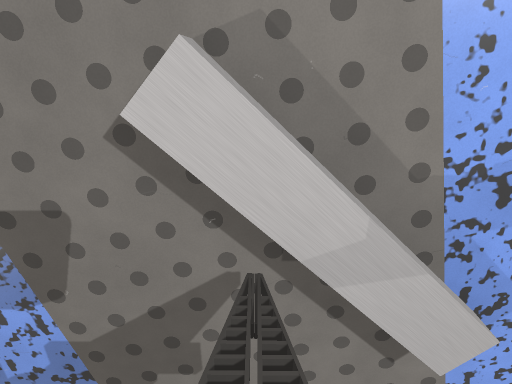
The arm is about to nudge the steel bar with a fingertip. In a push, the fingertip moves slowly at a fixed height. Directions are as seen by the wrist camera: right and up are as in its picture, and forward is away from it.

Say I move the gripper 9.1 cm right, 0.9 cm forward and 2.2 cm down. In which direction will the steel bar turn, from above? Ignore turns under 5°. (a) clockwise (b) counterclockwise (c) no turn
b

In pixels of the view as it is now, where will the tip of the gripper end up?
(420, 314)

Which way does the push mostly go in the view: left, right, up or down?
right

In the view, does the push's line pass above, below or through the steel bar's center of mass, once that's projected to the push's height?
Below it

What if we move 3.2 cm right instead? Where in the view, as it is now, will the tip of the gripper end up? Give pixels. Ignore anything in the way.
(315, 280)

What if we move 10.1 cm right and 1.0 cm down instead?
(449, 299)
